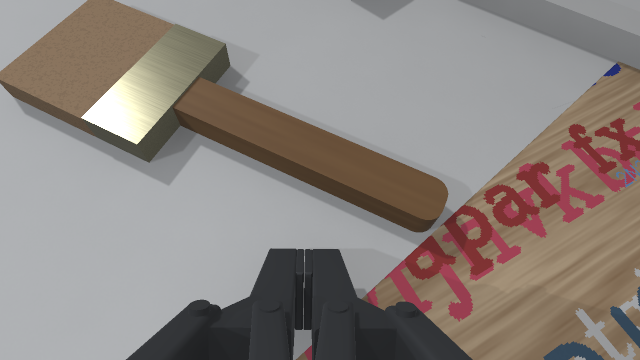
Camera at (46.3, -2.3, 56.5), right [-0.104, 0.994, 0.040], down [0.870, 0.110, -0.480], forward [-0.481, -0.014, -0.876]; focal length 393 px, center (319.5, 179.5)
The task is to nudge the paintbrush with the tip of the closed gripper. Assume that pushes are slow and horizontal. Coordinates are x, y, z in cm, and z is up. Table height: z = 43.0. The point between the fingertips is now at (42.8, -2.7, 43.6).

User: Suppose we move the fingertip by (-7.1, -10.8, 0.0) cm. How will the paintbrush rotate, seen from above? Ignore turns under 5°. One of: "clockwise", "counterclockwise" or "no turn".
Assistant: clockwise

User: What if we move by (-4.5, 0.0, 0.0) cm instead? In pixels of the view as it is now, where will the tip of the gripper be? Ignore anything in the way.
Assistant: (318, 159)

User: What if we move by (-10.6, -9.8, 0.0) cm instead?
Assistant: (122, 25)

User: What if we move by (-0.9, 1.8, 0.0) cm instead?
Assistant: (360, 255)
